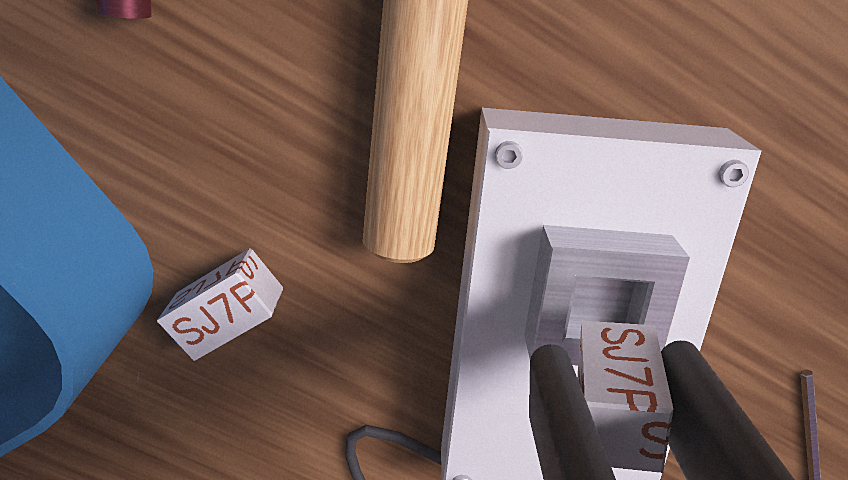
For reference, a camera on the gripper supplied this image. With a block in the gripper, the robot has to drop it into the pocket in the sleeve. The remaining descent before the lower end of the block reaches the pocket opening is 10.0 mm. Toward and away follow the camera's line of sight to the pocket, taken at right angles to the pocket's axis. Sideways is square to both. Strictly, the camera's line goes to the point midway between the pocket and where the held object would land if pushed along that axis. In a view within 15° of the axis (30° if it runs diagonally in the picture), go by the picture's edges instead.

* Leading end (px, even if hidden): [614, 350]
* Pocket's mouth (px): [607, 312]
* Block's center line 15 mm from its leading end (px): [619, 393]
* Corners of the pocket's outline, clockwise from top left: [578, 279], [650, 284], [634, 345], [566, 339]
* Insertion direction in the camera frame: [0.01, -0.42, 0.91]
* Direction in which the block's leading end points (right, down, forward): [0.19, -0.44, 0.88]
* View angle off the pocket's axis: 34°
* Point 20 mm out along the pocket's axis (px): [630, 363]
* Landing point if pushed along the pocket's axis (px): [604, 326]
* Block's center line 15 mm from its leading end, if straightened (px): [633, 393]
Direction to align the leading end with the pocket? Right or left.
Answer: Right
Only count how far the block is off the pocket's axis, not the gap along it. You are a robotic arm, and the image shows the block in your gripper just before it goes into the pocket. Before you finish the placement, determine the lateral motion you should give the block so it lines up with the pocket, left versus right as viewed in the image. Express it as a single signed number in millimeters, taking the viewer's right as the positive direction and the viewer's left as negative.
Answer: +1.9 mm
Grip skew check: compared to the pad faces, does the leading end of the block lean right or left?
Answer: Right
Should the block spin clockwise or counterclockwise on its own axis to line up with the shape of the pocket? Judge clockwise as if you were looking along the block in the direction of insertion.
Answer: Clockwise
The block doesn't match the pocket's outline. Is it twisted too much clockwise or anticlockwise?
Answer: anticlockwise
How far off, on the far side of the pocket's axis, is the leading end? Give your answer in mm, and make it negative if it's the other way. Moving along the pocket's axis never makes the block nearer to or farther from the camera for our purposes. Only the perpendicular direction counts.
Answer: 3.2
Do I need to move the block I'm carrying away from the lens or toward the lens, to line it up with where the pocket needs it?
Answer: I need to move it toward the lens.
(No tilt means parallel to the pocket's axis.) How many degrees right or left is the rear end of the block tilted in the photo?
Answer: 10° left.
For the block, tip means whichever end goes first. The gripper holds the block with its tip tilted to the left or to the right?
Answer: The tip is tilted to the right.
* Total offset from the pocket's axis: 3.7 mm
